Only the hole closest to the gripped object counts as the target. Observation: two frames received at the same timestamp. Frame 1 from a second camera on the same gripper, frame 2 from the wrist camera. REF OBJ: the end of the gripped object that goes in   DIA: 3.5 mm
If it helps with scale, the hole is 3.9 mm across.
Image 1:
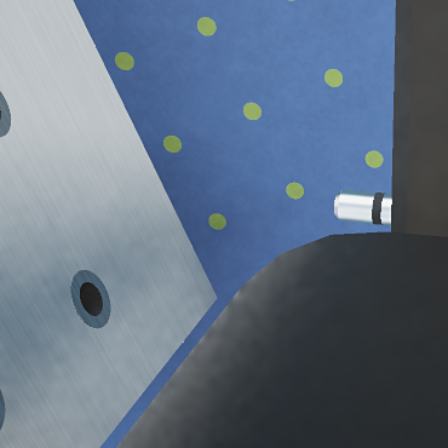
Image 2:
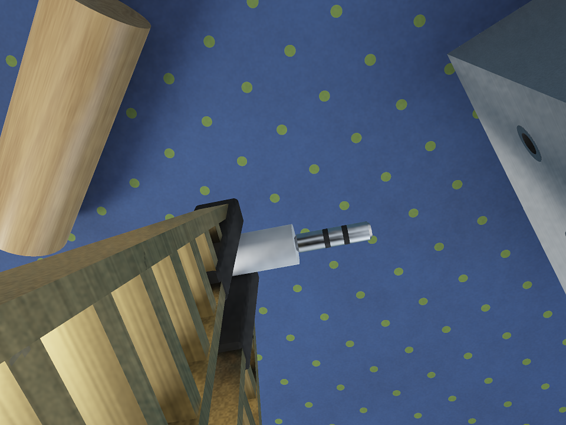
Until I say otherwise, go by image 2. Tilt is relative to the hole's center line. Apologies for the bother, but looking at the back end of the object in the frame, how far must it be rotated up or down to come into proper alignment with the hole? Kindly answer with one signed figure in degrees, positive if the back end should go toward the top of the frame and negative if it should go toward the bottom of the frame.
-18°
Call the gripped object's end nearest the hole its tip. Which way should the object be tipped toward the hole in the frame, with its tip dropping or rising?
rising
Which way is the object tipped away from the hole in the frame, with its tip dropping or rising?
dropping
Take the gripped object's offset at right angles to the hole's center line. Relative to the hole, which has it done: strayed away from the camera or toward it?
away
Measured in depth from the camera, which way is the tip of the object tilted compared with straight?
Away from the camera
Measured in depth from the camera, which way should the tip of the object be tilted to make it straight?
Toward the camera
